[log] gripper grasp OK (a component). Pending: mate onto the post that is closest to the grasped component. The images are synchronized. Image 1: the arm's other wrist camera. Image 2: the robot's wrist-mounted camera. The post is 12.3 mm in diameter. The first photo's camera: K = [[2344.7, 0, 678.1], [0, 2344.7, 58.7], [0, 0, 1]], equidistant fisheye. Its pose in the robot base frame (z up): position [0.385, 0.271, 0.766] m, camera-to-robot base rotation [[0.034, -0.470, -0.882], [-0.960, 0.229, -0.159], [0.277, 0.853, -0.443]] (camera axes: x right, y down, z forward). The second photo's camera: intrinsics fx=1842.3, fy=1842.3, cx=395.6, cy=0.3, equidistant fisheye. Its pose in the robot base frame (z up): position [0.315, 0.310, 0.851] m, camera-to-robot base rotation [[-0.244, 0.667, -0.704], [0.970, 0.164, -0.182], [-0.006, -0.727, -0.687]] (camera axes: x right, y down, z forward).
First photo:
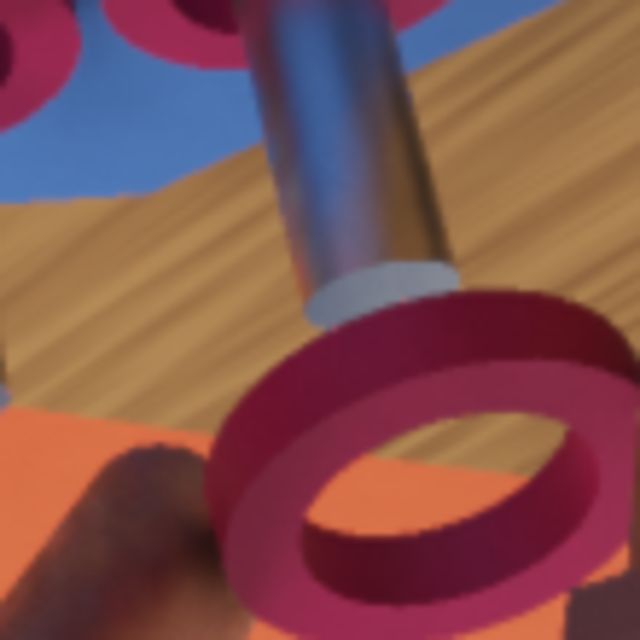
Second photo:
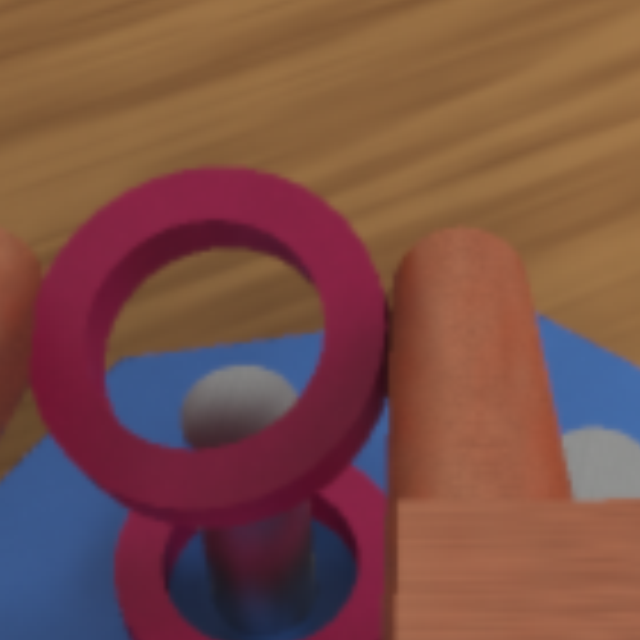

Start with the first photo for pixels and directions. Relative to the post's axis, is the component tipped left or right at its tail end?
right
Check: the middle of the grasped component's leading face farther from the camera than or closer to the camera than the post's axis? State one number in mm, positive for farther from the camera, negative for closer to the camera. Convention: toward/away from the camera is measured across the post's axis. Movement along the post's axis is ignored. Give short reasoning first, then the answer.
The first photo: leading end at [426, 441], post at [382, 297]
The second photo: leading end at [219, 357], post at [240, 415]
Let g be the gap along the axis, d the offset away from the first photo's camera, and s the offset to the right in the first photo
s ≈ 0.5 mm
In the first photo it looks 11.1 mm out along the axis: 0.92 g + 0.39 d = 11.1
In the second photo it looks 5.6 mm out along the axis: 0.56 g + 0.77 d + 0.31 s = 5.6
Solving: g = 13.1 mm, d = -2.5 mm
Answer: -2.5
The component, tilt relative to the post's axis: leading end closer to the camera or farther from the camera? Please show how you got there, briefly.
If it were straight, the component would be seen about 71° from end-on
It's seen about 54° from end-on
Its tail end leans 71 - 54 = 17° closer to the camera, so its leading end points farther from the camera
Answer: farther
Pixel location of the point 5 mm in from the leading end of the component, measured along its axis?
[445, 494]
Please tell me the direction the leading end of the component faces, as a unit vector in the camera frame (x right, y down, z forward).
[-0.34, -0.67, 0.67]
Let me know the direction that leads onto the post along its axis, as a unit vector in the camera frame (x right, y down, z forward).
[-0.28, -0.85, 0.44]
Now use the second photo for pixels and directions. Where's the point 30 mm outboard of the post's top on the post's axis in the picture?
[217, 225]
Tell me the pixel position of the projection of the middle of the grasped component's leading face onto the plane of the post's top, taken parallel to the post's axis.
[229, 432]
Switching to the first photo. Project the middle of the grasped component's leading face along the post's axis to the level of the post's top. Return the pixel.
[385, 284]
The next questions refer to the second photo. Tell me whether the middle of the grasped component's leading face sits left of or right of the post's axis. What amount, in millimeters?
left, 1.4 mm
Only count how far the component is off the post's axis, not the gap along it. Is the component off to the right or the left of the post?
It's off to the left.
